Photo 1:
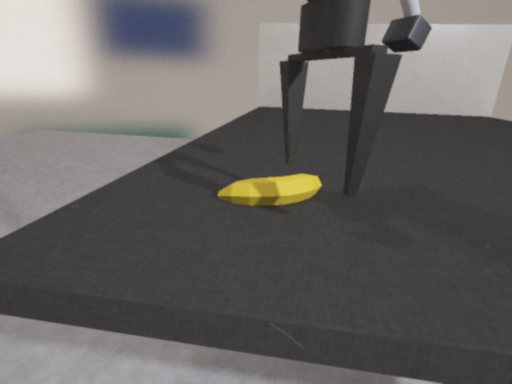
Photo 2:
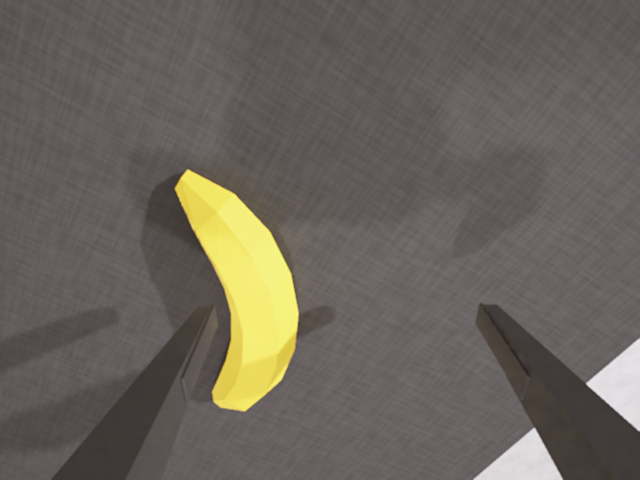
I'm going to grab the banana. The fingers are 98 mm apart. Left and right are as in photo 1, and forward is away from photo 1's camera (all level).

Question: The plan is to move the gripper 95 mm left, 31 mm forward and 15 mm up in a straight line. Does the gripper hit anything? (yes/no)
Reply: no
